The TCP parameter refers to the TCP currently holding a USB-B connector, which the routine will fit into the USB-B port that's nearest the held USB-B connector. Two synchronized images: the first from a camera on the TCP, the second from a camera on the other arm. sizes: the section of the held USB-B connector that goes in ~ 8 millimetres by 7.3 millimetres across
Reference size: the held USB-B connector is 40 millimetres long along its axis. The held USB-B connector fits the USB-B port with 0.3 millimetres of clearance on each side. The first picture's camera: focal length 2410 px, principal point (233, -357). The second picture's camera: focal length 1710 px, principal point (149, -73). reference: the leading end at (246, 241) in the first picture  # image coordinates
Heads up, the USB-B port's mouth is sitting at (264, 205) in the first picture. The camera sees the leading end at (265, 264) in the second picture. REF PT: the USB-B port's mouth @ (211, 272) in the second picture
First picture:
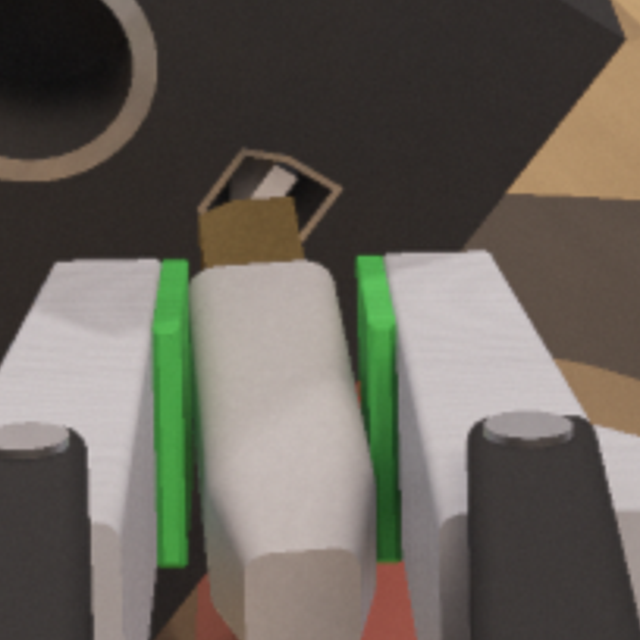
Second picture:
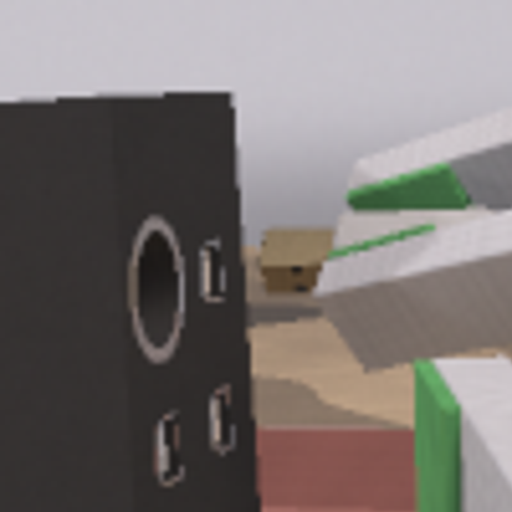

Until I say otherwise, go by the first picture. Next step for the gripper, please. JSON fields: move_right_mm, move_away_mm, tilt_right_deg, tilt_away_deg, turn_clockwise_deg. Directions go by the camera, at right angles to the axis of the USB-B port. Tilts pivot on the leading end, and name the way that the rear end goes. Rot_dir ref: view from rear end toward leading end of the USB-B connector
{"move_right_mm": 1.7, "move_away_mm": 2.8, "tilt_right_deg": -3, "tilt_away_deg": -3, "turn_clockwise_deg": 35}
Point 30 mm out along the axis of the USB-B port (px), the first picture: (279, 422)
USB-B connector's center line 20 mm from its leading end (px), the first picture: (271, 401)
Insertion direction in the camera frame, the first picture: [-0.02, -0.29, 0.96]
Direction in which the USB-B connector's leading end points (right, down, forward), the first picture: [-0.08, -0.33, 0.94]
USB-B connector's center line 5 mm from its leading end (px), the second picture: (297, 263)
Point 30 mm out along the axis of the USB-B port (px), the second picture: (395, 267)
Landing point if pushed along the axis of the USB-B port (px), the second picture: (204, 266)
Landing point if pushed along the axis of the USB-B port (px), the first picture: (243, 176)
